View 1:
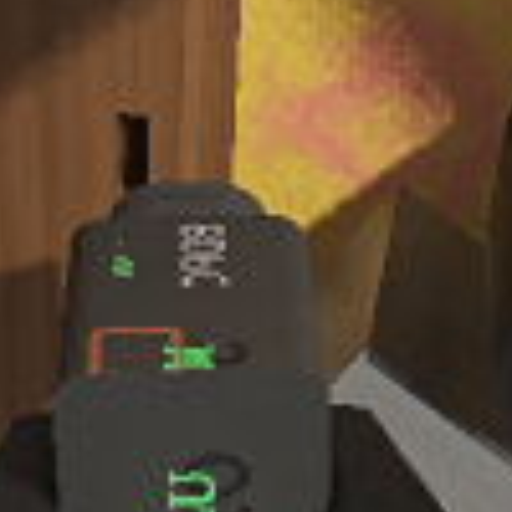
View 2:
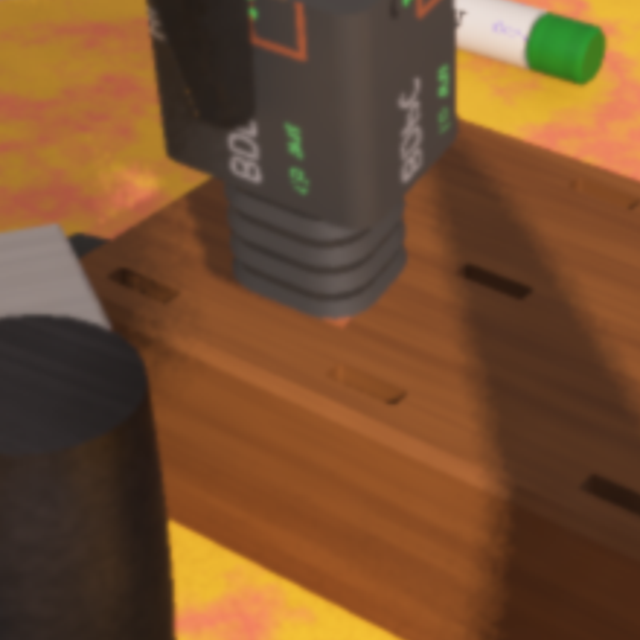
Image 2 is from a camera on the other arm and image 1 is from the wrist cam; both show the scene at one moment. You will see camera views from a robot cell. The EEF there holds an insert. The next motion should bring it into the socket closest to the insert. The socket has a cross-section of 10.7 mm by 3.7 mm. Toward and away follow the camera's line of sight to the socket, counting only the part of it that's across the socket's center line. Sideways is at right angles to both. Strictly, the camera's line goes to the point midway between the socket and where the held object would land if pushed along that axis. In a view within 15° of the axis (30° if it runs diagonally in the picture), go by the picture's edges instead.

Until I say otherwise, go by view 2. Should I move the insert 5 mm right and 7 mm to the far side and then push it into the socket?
No. Swing the insert's tail end 4° right and 11° to the far side, pivoting on its tip. Twist it 3° clockwise, as seen from its tail end. Then make that move, and guide it straight in.
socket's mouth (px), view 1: x=131, y=158
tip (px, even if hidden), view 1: x=187, y=233
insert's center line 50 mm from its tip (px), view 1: x=194, y=496
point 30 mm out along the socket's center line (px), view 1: x=68, y=287
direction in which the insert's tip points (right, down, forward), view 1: [-0.04, -0.51, 0.86]
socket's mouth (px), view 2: x=366, y=383
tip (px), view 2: x=323, y=311
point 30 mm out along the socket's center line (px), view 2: x=374, y=174
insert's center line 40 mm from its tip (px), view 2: x=303, y=39
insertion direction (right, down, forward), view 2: [-0.01, 0.88, 0.48]
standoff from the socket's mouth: 15 mm
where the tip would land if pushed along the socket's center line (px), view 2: x=320, y=417
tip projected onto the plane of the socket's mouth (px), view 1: x=213, y=170
